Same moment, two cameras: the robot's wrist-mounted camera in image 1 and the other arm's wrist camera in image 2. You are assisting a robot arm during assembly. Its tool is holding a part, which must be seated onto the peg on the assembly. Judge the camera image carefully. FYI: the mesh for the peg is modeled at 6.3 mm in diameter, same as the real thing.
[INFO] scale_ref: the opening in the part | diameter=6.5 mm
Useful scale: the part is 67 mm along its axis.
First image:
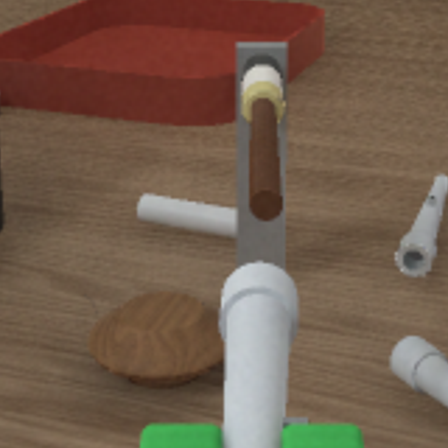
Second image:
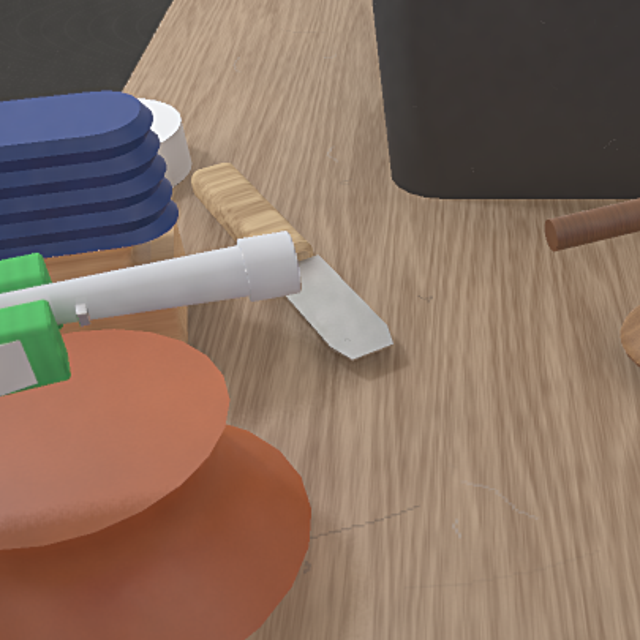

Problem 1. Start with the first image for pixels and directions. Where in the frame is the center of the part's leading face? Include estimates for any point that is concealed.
[259, 296]

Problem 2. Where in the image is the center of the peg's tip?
[266, 205]

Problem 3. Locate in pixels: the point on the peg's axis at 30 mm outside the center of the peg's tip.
[268, 276]

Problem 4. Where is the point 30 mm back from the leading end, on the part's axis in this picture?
[255, 405]

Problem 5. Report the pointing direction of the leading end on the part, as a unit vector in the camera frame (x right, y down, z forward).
[0.03, -0.24, 0.97]

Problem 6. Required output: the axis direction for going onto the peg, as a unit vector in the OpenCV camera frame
[0.00, -0.28, 0.96]

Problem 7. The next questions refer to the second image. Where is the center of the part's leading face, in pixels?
[294, 261]

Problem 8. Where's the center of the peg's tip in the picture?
[550, 235]

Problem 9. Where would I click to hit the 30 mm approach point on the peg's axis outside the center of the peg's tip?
[401, 270]

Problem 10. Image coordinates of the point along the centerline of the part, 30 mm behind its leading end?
[114, 293]

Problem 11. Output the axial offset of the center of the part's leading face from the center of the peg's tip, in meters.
0.0485 m

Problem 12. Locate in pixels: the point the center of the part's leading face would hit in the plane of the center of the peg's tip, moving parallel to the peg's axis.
[547, 205]

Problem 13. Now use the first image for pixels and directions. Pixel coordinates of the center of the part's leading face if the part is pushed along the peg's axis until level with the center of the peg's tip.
[258, 176]

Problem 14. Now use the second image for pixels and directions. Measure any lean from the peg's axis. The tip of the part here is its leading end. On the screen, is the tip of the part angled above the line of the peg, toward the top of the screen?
No

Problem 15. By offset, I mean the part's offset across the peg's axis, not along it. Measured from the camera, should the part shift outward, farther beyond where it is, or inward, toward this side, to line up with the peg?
Outward

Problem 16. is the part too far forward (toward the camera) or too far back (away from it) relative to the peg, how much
too far forward, 1.8 mm
